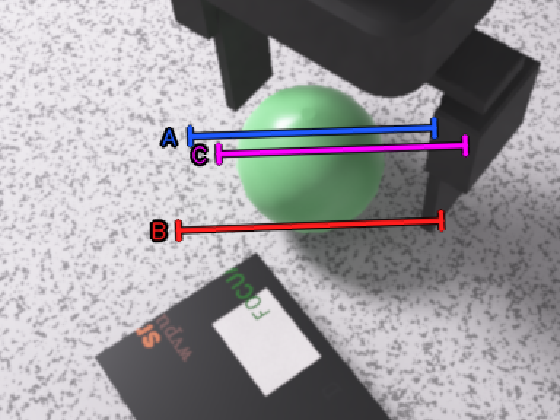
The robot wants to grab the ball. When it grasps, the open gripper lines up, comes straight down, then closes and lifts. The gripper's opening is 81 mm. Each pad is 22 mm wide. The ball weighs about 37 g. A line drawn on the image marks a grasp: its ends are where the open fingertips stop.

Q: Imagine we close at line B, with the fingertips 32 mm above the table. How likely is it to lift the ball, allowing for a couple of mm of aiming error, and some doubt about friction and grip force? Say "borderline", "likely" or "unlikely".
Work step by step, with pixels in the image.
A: Open fingertips: (178, 230) and (441, 220)
Way in: clear.
The fingers overlap it by 7 mm from their tips.
They only catch its edge, so the first finger pushes it aside.
Answer: unlikely
